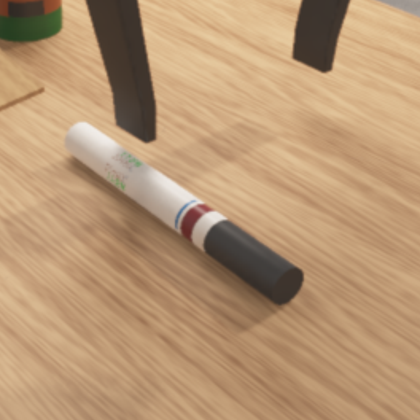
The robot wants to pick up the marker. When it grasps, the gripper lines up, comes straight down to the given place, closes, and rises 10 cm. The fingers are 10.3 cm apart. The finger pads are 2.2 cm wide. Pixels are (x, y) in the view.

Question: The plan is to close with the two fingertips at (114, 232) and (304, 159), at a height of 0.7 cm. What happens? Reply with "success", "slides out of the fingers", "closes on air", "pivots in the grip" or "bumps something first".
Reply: success
